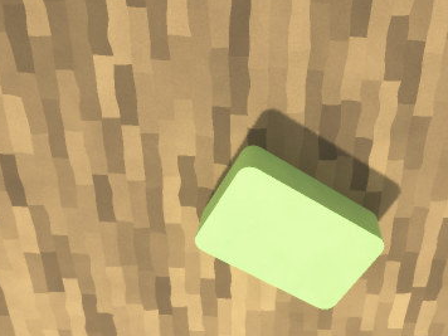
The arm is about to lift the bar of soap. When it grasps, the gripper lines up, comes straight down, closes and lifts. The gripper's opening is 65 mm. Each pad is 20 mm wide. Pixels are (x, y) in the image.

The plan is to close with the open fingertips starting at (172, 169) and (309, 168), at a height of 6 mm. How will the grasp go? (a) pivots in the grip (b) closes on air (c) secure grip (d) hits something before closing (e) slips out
d
